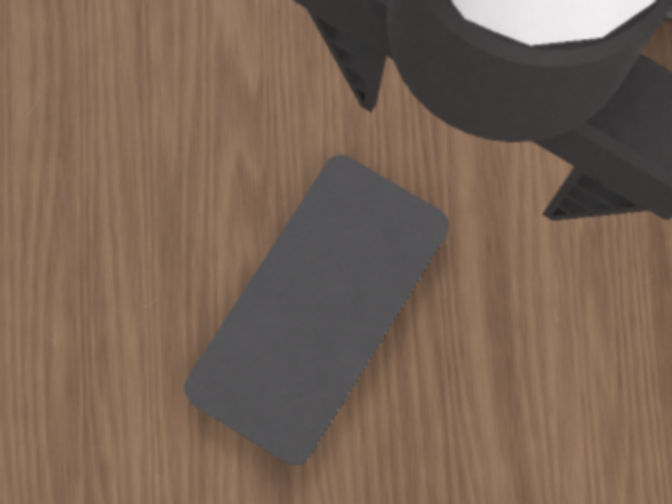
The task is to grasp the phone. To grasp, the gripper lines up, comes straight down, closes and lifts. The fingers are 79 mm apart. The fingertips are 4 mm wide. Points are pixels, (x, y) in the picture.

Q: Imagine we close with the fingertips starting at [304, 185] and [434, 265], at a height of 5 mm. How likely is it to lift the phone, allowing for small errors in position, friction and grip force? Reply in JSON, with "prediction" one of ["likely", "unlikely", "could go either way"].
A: {"prediction": "likely"}
